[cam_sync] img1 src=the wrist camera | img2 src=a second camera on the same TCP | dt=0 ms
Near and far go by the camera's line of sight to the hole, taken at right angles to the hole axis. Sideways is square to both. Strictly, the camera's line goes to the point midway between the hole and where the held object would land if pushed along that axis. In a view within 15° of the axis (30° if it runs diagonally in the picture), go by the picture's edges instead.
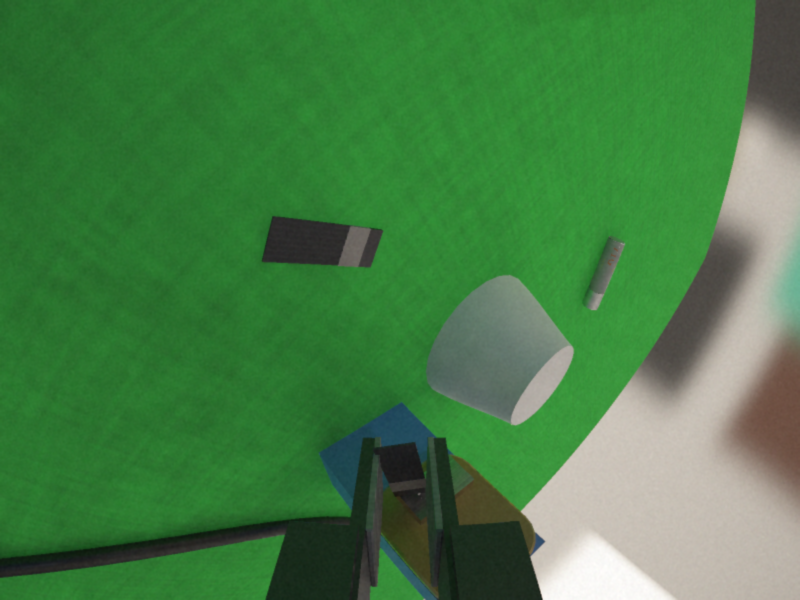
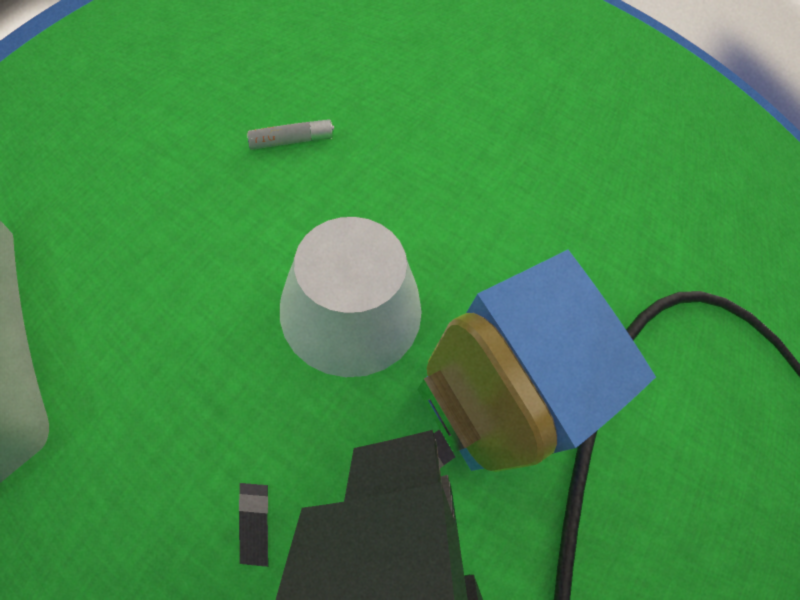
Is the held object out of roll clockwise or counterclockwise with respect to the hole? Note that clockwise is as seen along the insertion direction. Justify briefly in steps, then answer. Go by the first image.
Across its tip, its midline runs from (394, 495) to (428, 490)
Matched to the hole, that would run from (398, 503) to (425, 482)
So it's rolled about 33° clockwise
So: clockwise

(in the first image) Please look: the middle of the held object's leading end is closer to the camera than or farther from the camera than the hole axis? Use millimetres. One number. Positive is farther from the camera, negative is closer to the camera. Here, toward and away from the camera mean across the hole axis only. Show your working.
The first image: tip at (411, 493), hole at (435, 486)
The second image: tip at (447, 443), hole at (439, 417)
Let g be the gap along the axis, d the offset away from the first image's camera, and s the offset to the right in the first image
s ≈ -6.9 mm
In the first image it looks -2.8 mm out along the axis: 0.4 g + 0.92 d + 0.07 s = -2.8
In the second image it looks 1.6 mm out along the axis: 0.96 g + 0.21 d - 0.16 s = 1.6
Solving: g = 1.2 mm, d = -3.0 mm
So: -3.0

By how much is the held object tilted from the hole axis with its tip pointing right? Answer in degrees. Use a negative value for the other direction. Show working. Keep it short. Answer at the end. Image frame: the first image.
Tip at (411, 493)
20 mm back along its center line: (400, 463)
If it were straight, that would be at (410, 463)
The difference has a component of 10.4 px left
At about 4.01 px/mm, that's 10.4 / 4.01 = 2.6 mm
Its back end leans asin(2.6 / 20) = 7° that way, so its tip points right
So: 7

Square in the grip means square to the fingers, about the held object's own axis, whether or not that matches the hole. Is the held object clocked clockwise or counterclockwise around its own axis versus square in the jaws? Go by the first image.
counterclockwise

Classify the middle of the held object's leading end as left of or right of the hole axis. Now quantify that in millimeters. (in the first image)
left, 6.9 mm

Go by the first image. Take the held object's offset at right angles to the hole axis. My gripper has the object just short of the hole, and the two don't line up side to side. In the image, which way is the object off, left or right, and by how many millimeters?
Left, 6.9 mm
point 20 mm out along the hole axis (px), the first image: (438, 456)
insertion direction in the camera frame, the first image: [0.03, 0.77, 0.64]
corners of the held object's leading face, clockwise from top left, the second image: (439, 429), (440, 430), (455, 457), (454, 455)
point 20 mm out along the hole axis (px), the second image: (372, 453)
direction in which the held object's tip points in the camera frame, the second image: [0.82, -0.50, 0.27]
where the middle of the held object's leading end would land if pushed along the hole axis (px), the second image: (451, 441)
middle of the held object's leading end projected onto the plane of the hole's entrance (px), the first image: (411, 494)
